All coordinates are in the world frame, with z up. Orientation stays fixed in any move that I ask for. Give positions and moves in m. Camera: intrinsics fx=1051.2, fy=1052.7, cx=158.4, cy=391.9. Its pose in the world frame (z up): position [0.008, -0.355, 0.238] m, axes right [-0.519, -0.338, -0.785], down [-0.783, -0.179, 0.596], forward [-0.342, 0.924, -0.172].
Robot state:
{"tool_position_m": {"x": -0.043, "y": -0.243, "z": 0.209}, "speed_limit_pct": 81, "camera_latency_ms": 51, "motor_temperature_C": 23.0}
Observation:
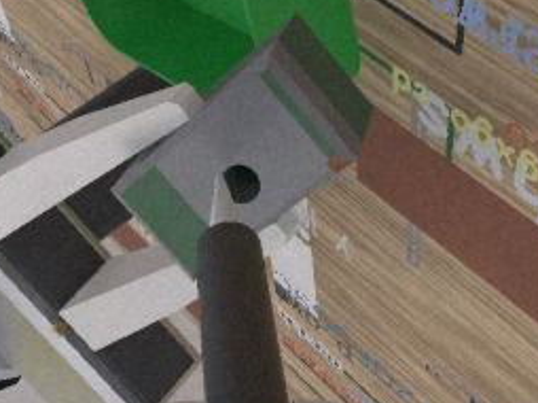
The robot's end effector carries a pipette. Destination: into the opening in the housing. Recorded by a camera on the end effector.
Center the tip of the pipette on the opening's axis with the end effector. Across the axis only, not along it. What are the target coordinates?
{"x": -0.047, "y": -0.243, "z": 0.209}
